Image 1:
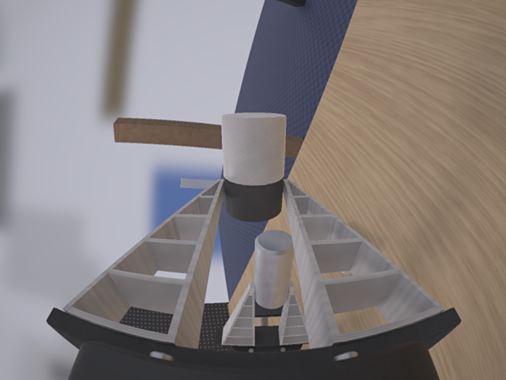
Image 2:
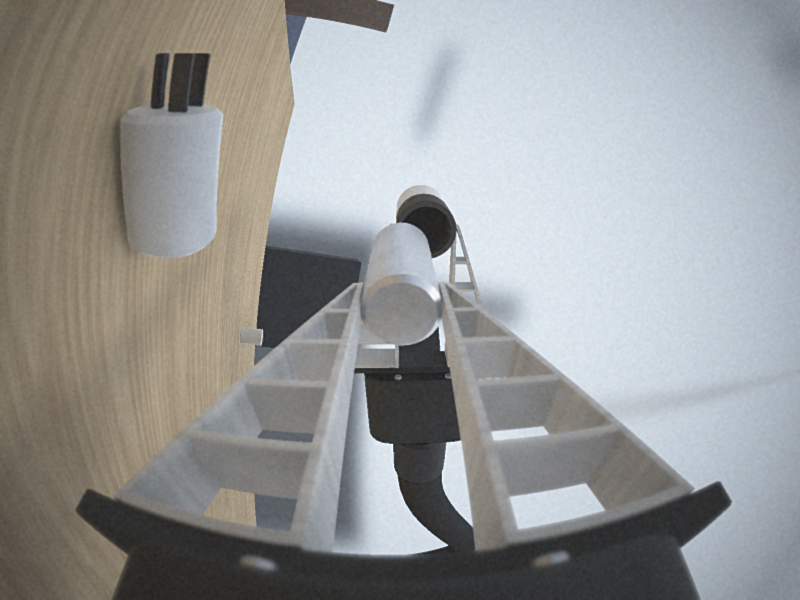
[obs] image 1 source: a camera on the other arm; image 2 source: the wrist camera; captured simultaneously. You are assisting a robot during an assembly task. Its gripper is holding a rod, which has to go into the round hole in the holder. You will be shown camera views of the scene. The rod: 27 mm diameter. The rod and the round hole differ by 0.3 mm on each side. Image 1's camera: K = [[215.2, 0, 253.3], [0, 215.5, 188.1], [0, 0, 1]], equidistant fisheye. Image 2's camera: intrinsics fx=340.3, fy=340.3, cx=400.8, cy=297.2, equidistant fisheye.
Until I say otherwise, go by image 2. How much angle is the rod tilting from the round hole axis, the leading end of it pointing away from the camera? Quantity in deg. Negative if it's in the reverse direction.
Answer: 0.0
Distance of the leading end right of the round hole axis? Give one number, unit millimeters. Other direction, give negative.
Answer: -14.3
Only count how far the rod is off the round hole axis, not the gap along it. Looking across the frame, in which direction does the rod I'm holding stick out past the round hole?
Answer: To the left.
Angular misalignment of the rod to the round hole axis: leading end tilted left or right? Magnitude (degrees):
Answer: 0.0°
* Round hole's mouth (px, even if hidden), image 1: (253, 207)
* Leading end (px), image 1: (275, 239)
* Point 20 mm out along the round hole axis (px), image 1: (253, 234)
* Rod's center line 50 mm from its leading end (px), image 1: (271, 288)
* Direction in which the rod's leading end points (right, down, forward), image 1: [0.00, -0.91, -0.41]
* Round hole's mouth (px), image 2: (426, 231)
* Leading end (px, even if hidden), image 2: (400, 248)
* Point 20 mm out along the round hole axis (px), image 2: (429, 242)
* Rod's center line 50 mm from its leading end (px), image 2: (401, 297)
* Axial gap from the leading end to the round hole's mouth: 23.5 mm
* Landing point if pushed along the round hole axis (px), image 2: (400, 233)
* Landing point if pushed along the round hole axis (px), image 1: (277, 208)
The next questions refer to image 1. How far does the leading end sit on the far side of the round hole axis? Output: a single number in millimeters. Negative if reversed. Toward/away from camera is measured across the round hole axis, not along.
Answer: -0.6
